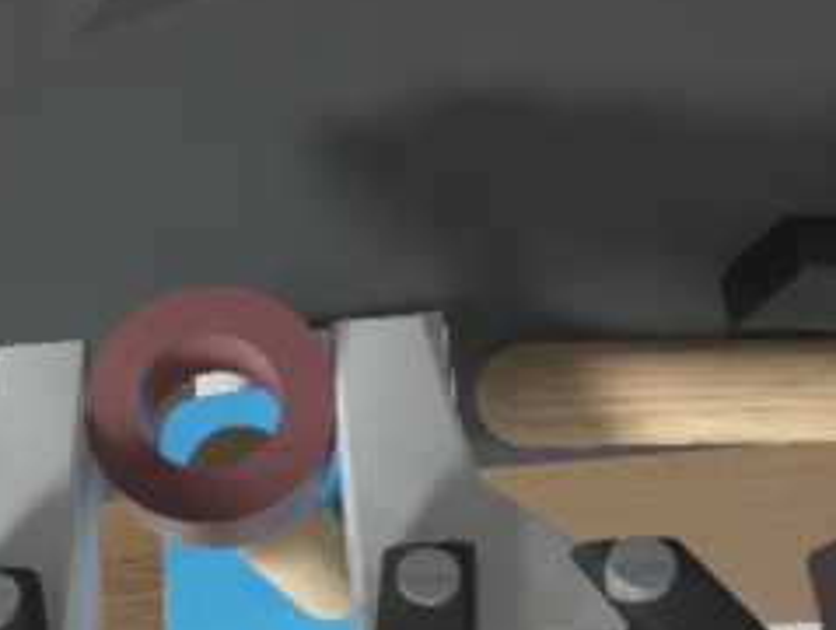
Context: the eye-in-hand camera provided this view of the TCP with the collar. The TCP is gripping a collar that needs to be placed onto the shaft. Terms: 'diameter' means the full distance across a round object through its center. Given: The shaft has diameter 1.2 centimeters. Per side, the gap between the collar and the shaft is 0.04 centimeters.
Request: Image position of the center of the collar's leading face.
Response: (217, 434)

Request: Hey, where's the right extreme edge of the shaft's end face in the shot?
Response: (291, 472)

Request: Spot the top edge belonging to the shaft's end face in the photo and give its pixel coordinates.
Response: (235, 424)

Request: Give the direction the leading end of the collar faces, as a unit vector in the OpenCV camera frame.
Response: [0.10, 0.34, 0.93]

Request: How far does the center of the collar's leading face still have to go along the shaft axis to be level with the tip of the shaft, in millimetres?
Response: 12.9 mm

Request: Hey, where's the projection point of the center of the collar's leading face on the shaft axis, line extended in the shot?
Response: (199, 439)

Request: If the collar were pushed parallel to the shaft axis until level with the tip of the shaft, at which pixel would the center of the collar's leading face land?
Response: (252, 473)

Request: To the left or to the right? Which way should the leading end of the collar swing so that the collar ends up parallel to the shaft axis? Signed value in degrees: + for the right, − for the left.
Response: 12

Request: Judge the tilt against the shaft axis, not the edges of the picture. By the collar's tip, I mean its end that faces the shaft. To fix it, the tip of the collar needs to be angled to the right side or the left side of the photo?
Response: It needs to be angled to the right side.

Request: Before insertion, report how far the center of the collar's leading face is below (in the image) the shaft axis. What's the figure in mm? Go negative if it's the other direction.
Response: -0.3

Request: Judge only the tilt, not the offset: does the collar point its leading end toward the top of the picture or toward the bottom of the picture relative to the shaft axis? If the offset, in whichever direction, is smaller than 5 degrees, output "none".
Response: none
